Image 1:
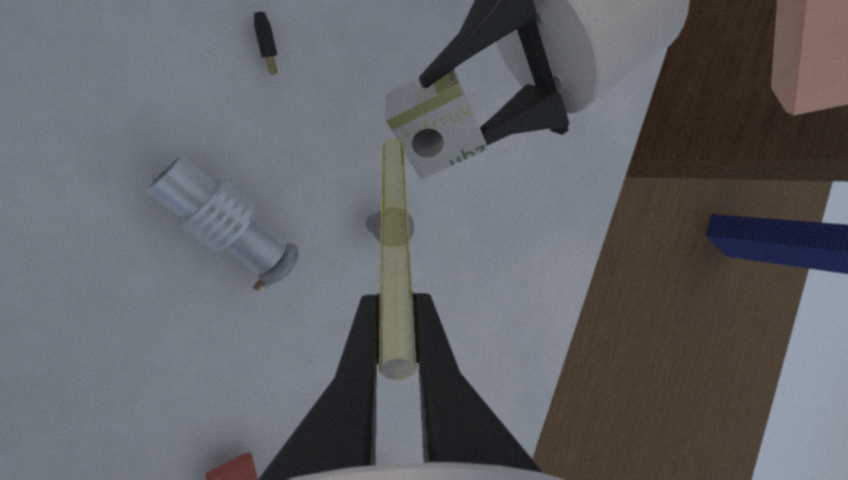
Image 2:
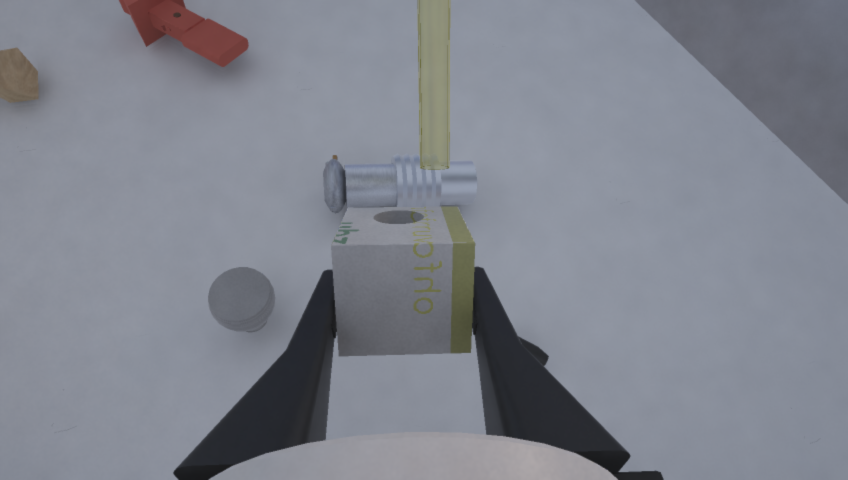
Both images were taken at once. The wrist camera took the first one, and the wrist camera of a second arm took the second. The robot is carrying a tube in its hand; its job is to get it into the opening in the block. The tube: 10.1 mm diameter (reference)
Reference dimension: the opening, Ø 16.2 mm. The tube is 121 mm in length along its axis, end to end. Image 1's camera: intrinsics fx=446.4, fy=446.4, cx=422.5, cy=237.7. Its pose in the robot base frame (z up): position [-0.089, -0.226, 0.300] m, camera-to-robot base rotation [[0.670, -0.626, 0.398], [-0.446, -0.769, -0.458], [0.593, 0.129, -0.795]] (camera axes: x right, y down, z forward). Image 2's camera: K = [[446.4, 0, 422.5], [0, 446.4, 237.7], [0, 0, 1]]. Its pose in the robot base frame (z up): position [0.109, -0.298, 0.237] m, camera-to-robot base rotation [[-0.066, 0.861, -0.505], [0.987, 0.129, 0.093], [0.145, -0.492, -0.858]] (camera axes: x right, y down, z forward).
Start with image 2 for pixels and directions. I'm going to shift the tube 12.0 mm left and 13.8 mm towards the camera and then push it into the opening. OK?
Yes. It's already straight, so go ahead.
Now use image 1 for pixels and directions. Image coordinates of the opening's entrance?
[427, 143]
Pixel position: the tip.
[392, 147]
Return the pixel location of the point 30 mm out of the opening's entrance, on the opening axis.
[432, 173]
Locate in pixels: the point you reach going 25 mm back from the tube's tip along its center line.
[393, 175]
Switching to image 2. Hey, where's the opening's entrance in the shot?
[398, 216]
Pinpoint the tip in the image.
[434, 167]
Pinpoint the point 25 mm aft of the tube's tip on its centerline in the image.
[434, 90]
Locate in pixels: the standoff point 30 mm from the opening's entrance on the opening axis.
[396, 119]
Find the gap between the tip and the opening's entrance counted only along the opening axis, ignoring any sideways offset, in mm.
13.4 mm
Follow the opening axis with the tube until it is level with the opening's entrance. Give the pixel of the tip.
[434, 205]
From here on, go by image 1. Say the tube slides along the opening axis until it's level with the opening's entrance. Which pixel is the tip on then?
[392, 134]
